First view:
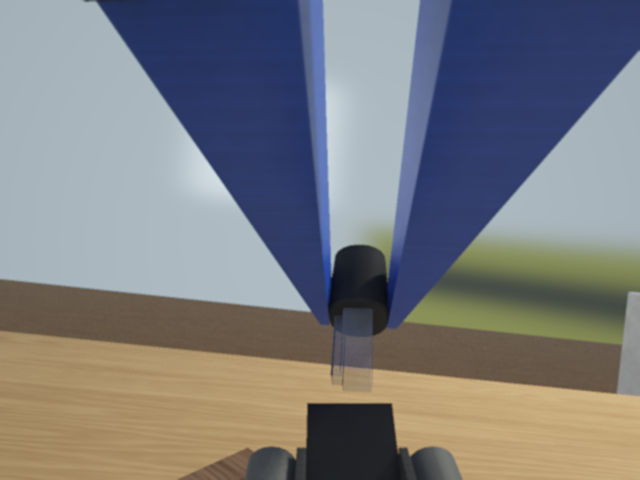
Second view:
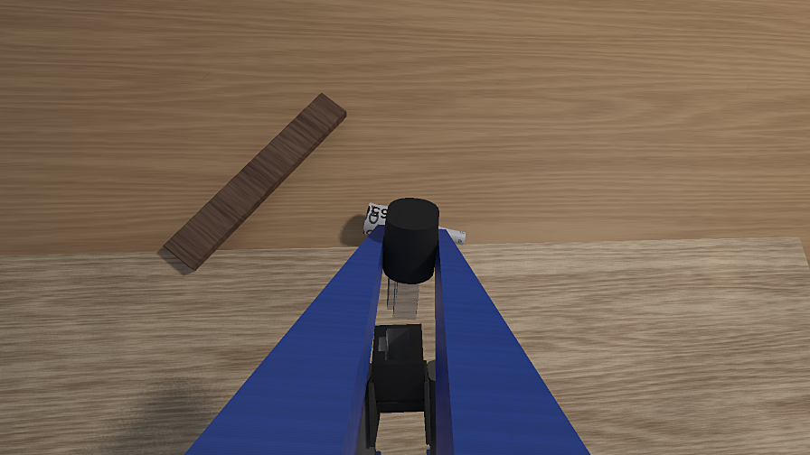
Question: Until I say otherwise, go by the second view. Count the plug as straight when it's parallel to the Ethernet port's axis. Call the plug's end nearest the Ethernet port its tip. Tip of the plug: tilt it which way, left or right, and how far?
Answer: 5° to the right
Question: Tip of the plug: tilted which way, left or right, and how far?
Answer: 5° to the left
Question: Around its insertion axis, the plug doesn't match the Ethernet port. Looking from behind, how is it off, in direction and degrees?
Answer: Clockwise by 6°
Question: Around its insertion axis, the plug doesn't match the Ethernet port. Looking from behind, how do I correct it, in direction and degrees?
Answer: Counter-clockwise by 6°
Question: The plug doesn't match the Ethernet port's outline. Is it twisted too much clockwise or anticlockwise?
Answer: clockwise
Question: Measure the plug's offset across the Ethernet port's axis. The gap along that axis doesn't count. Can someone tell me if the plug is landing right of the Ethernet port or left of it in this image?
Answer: It's landing right of it.
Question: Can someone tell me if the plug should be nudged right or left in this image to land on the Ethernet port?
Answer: It should be nudged left.
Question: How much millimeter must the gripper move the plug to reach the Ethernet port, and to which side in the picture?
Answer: 3.0 mm to the left
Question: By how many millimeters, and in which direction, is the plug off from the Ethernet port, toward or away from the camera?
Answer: 6.1 mm away from the camera
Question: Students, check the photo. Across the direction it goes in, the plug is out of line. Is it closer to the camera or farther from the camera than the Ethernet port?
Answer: Farther
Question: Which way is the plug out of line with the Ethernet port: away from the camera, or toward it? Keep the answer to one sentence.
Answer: It is out of line away from the camera.
